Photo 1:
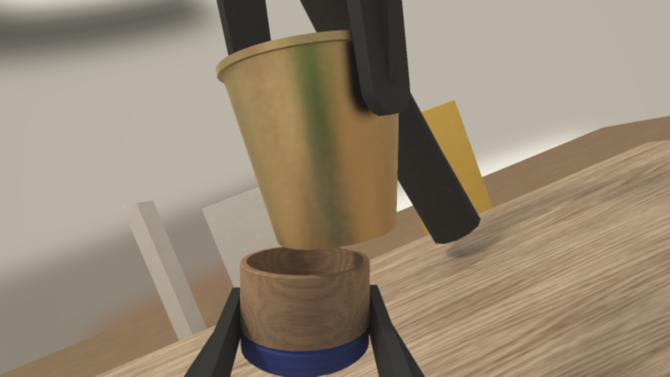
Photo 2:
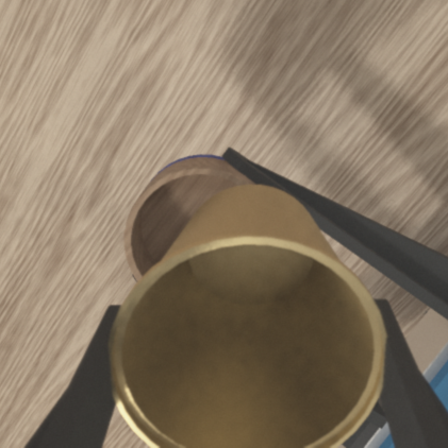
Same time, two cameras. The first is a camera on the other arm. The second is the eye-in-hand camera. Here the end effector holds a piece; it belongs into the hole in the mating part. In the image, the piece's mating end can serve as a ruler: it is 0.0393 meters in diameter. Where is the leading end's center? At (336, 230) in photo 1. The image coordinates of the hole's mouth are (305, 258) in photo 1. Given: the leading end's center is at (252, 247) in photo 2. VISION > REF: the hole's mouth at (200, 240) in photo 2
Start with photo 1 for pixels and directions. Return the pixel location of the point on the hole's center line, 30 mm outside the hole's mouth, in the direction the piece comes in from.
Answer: (306, 175)
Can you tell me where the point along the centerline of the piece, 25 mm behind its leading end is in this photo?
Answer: (325, 154)
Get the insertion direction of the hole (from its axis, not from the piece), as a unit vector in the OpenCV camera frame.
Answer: [-0.01, 1.00, 0.06]
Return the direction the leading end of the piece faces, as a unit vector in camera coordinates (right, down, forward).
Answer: [0.15, 0.98, 0.13]
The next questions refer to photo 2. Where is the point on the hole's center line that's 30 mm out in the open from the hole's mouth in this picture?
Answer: (194, 272)
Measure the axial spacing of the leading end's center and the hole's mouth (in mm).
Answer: 12.1 mm
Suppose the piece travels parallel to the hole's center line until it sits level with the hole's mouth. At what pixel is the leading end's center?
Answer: (250, 236)
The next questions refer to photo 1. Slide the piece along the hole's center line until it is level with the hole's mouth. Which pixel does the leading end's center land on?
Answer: (336, 266)
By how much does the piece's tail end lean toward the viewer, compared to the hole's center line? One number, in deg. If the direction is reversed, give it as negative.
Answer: 4
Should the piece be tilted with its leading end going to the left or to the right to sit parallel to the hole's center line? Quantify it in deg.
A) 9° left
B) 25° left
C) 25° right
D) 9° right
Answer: A
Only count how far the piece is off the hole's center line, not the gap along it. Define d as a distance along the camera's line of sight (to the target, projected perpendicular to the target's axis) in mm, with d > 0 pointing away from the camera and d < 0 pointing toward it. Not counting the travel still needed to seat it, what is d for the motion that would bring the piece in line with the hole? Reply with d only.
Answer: 11.4
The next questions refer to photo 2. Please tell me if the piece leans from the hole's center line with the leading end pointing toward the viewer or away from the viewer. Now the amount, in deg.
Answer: Toward, 9°
